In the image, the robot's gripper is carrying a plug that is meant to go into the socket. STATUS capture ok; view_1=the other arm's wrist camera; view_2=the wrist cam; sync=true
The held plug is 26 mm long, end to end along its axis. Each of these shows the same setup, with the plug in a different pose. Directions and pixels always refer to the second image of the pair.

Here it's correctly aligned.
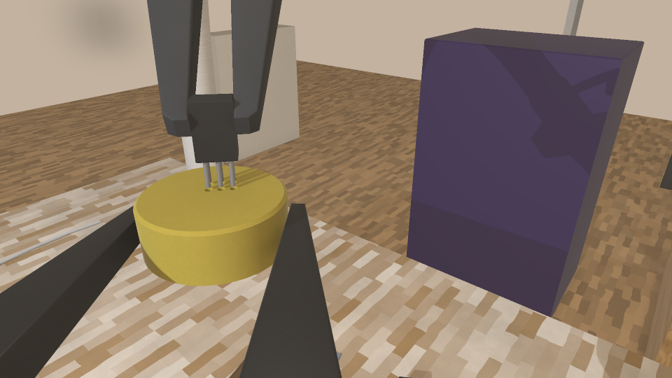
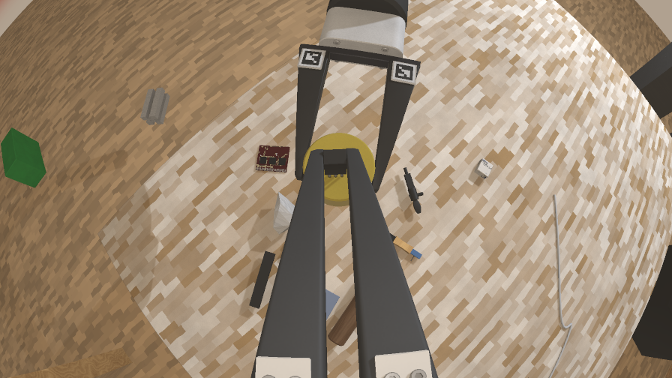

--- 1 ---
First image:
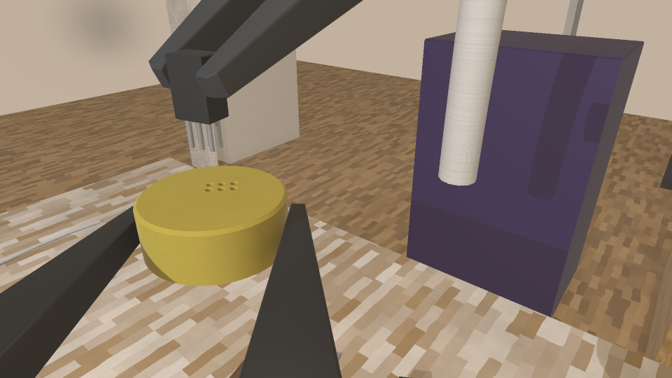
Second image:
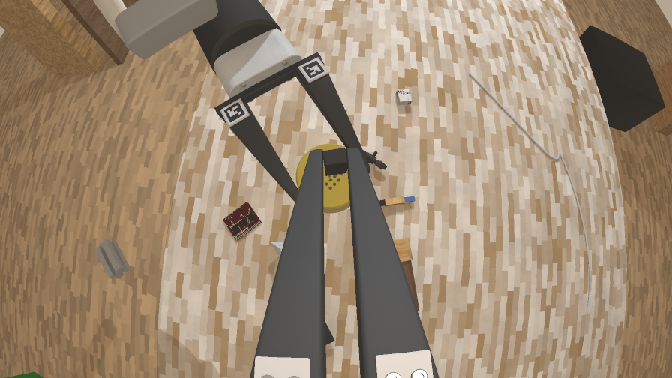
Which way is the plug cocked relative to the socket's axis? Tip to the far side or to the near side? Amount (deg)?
0.4° to the near side

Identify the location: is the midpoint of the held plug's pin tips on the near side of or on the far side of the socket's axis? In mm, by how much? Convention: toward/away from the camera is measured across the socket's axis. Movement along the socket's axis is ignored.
2 mm to the far side

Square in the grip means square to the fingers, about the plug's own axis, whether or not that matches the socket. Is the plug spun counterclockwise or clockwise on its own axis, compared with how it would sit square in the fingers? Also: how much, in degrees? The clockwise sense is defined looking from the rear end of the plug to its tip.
6.7° counterclockwise

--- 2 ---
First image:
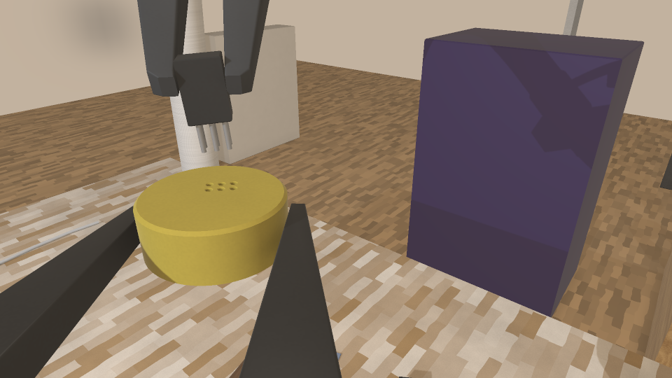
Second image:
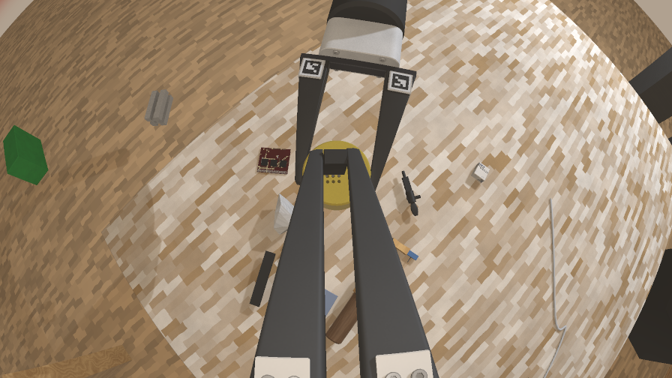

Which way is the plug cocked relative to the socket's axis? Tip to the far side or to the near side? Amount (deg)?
0.5° to the near side

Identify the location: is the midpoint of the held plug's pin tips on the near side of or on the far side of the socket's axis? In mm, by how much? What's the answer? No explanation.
0 mm

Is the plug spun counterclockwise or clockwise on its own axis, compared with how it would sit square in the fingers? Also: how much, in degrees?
0.0°

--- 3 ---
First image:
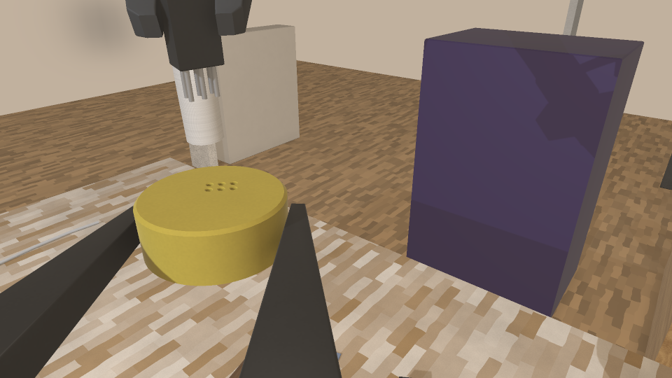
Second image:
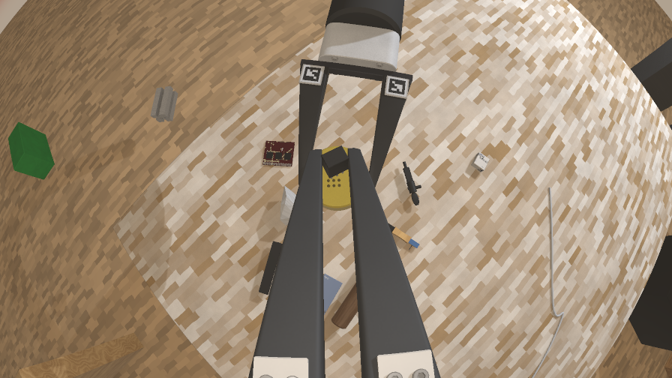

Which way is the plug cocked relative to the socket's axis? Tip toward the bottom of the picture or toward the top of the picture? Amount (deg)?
3.6° down

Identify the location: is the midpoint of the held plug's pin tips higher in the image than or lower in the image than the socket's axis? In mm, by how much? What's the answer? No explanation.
0 mm

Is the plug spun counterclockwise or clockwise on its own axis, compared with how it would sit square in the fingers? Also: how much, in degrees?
24.8° counterclockwise

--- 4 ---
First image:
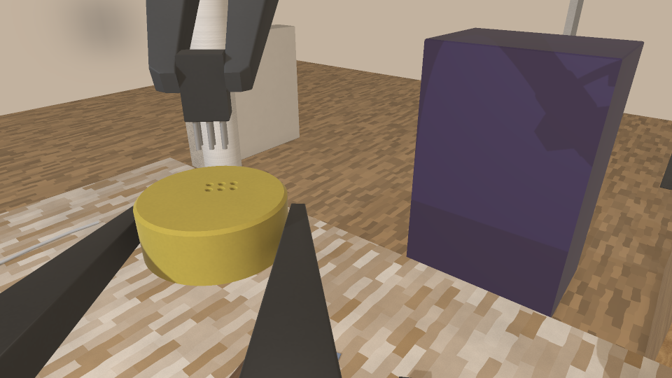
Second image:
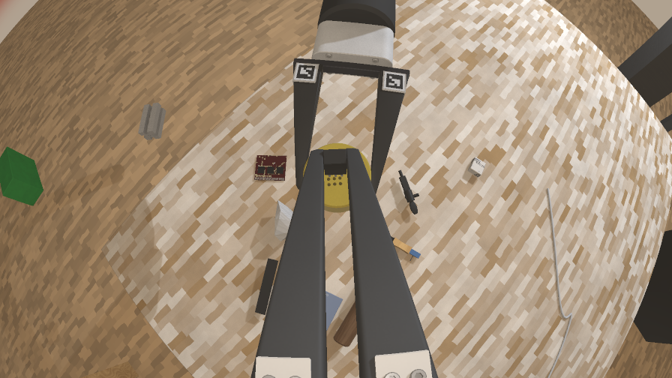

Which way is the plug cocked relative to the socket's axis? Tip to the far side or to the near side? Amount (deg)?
0.0°

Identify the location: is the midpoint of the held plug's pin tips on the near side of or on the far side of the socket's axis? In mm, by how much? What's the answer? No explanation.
1 mm to the far side

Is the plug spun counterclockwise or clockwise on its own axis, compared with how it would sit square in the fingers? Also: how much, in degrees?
0.0°
